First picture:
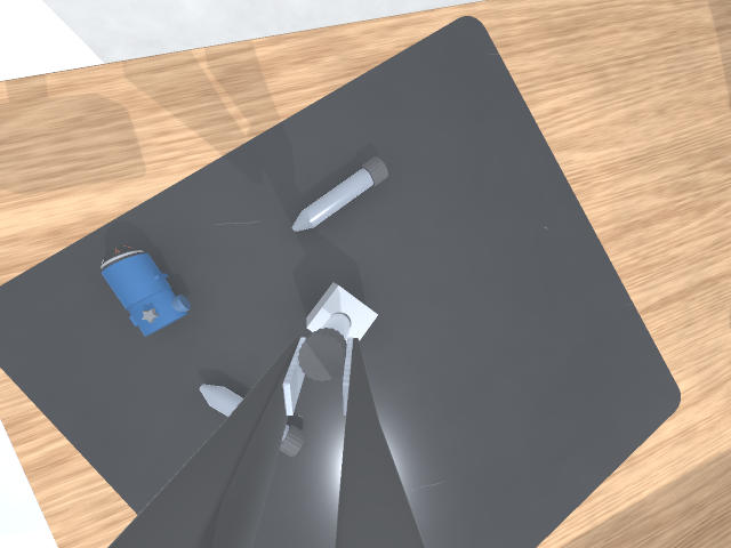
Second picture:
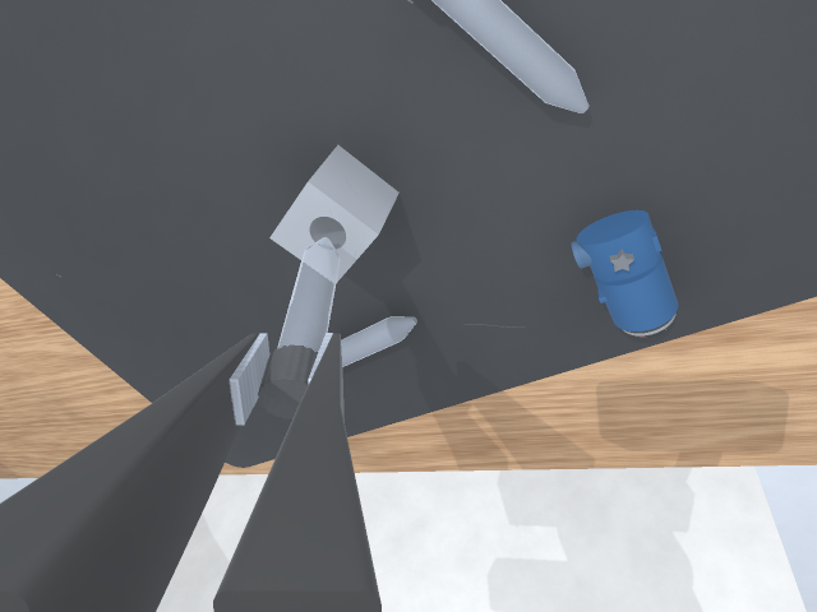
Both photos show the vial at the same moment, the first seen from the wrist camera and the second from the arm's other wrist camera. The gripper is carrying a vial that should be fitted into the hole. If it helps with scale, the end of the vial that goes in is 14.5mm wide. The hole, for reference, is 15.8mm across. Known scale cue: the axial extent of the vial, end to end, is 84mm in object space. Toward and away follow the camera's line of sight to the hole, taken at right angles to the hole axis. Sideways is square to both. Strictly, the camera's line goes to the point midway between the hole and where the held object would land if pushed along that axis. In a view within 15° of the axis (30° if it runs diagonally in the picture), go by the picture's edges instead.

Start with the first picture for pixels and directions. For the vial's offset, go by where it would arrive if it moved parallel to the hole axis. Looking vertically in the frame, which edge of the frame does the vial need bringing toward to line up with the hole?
The bottom edge
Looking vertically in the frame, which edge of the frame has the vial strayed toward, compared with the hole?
The top edge
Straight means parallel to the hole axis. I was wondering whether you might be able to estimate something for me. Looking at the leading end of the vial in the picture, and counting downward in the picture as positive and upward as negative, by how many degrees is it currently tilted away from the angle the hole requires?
+1.6°
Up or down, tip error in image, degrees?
Down 1.6°
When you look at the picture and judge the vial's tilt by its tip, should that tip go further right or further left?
The tip should go further left.
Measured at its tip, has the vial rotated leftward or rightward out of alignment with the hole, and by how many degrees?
Rightward, 11.5°
